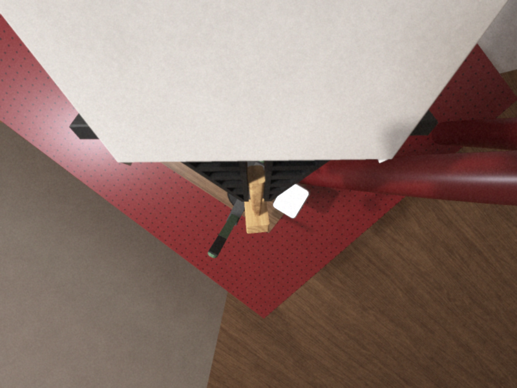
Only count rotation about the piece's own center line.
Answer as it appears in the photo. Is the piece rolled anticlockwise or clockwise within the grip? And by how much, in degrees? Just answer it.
5° anticlockwise
